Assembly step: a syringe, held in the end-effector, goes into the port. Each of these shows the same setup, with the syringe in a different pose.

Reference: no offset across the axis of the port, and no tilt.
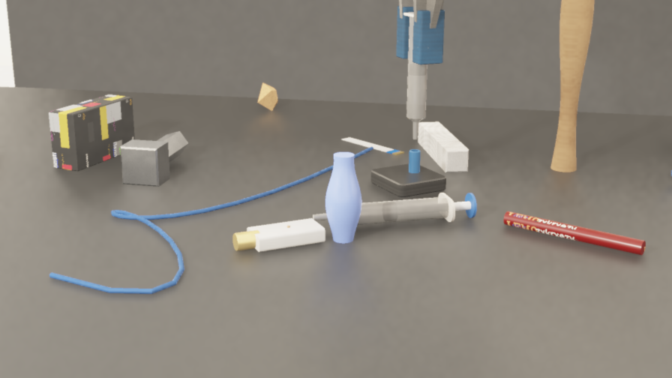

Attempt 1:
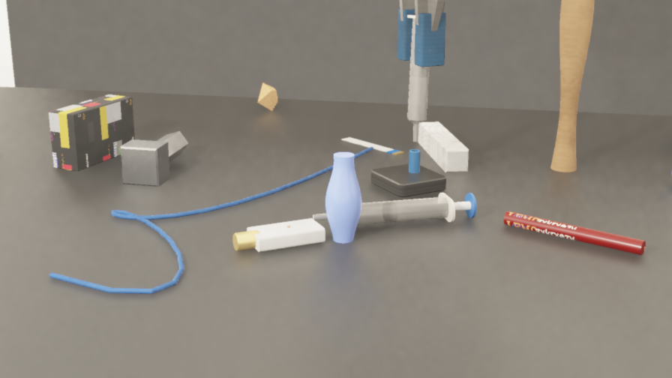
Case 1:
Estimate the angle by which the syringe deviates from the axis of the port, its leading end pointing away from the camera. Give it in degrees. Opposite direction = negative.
-4.3

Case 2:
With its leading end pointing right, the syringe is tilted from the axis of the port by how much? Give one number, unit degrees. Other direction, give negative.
-1.3

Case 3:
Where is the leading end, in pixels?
(415, 141)

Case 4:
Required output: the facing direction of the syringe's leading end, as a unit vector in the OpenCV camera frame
[-0.03, 0.97, 0.23]

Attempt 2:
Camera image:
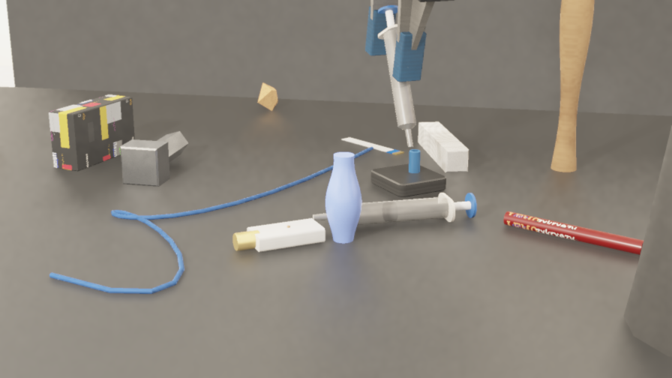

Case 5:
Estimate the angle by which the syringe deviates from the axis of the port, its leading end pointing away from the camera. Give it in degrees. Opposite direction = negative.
-26.0

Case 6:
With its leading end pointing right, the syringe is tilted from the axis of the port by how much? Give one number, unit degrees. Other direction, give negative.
+10.8

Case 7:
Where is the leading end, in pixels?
(410, 147)

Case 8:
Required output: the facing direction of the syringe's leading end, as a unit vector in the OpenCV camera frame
[0.14, 0.98, -0.16]

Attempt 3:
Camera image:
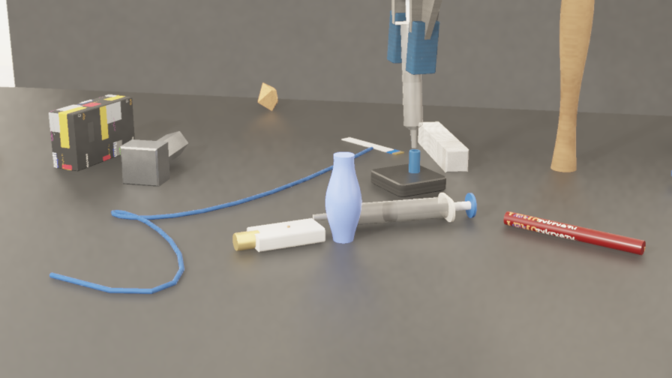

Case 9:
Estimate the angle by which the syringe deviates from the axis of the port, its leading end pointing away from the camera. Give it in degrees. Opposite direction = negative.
-6.6

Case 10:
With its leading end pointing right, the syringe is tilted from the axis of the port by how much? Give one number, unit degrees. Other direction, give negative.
+3.6

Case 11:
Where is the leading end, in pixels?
(414, 147)

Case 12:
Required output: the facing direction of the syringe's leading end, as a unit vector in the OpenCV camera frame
[0.05, 0.98, 0.18]

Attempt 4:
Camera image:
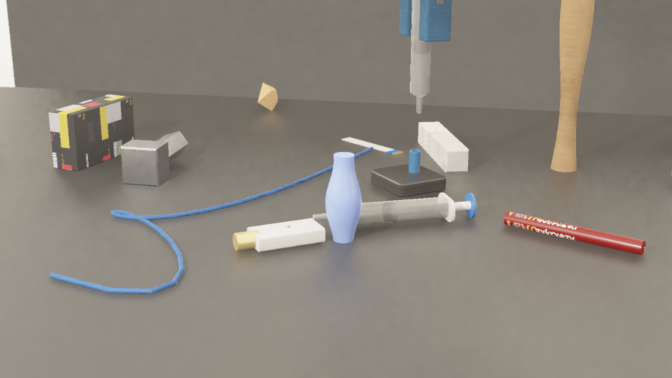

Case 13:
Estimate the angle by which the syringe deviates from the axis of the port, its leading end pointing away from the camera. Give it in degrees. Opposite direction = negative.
+12.0

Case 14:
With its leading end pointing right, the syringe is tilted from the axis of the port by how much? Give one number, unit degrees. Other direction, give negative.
+0.4

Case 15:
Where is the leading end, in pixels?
(419, 112)

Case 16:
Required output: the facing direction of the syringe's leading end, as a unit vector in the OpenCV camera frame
[0.02, 0.87, 0.49]

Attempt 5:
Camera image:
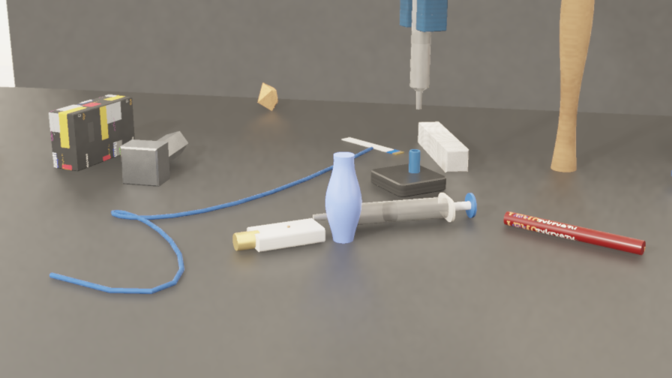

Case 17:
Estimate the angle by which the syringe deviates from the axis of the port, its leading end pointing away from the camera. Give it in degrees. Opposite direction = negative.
0.0

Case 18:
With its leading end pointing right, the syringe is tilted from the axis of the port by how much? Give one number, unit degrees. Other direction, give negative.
0.0

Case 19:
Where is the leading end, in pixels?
(418, 108)

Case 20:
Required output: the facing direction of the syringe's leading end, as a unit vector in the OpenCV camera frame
[-0.01, 0.95, 0.30]

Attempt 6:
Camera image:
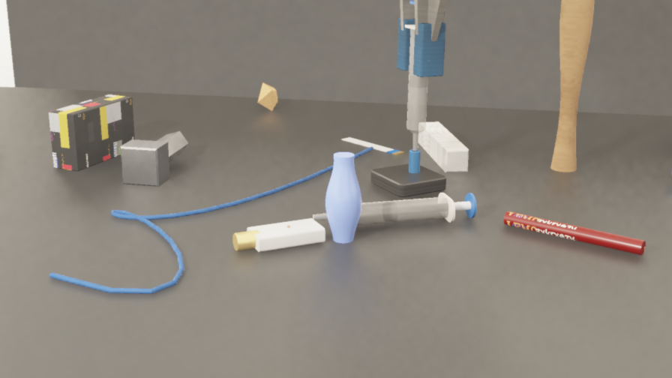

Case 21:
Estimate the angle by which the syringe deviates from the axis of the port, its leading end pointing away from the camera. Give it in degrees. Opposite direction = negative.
-0.1

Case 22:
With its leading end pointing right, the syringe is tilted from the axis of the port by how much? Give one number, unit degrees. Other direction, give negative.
-0.6

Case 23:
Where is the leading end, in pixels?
(415, 150)

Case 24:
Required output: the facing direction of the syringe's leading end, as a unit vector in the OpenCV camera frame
[-0.02, 0.95, 0.30]

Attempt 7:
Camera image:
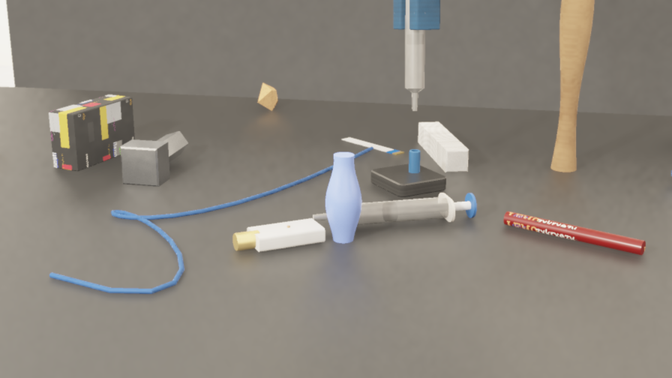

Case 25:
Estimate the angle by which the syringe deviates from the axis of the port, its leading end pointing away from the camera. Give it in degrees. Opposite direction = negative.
-6.0

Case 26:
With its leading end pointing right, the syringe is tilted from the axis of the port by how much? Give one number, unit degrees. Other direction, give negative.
+1.6

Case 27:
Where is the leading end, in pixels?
(414, 110)

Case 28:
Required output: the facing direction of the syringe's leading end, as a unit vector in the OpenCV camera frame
[0.01, 0.98, 0.20]
